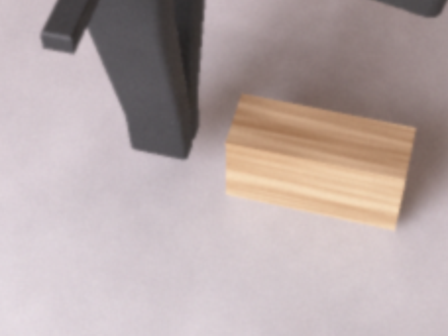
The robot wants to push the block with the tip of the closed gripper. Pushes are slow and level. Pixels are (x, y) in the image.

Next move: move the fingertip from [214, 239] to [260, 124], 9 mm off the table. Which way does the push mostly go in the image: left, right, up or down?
up

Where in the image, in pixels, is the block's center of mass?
[318, 162]

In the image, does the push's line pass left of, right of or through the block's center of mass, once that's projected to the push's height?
Left of it

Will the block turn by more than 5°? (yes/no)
yes
